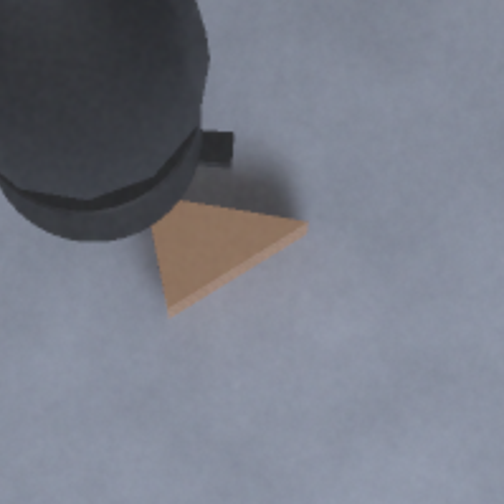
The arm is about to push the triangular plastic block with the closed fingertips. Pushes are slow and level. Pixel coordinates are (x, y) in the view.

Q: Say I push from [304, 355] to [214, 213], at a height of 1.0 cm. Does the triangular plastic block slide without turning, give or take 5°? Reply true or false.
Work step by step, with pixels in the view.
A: In the view, it goes mostly up.
The center of mass is at [207, 247].
The push's line passes right of the center of mass.
Pushing up, right of the center of mass, turns it counterclockwise.
Answer: false
